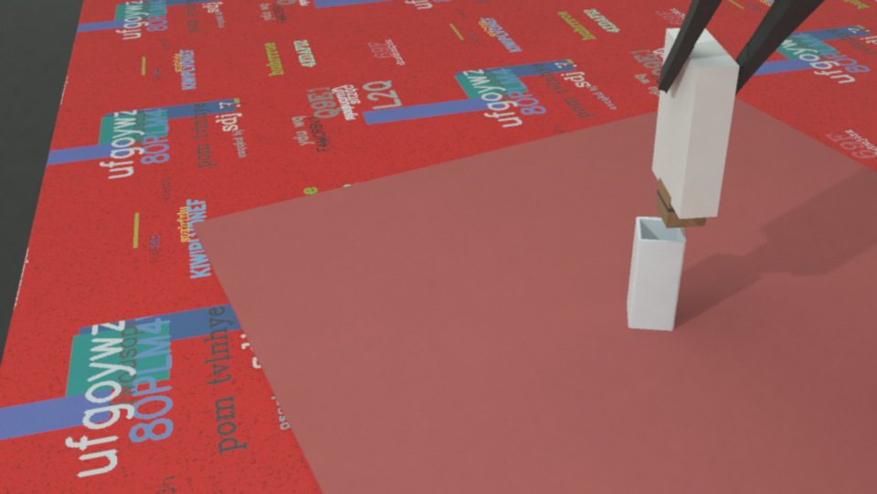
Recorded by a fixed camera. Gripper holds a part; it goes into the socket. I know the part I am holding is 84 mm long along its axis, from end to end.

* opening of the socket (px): x=660, y=229
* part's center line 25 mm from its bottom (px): x=685, y=170
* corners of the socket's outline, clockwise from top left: x=639, y=218, x=678, y=220, x=682, y=240, x=641, y=238
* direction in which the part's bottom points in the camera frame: [0.03, 0.84, 0.54]
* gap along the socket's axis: 10 mm
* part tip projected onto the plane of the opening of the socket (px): x=677, y=235
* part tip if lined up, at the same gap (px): x=662, y=211
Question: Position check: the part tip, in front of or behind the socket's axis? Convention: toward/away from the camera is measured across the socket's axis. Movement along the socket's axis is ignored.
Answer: in front
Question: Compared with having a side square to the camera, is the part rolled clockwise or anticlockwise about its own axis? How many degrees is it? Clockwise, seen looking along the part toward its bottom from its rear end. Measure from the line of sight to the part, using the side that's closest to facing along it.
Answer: anticlockwise, 20 degrees
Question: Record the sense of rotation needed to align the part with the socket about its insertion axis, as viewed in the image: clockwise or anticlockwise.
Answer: clockwise
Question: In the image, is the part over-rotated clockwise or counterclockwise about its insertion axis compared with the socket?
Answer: counterclockwise
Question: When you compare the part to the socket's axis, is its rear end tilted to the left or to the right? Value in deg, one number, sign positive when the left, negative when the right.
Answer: 1
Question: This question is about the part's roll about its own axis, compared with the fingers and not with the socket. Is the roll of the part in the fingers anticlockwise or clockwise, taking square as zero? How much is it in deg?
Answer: anticlockwise, 12 degrees
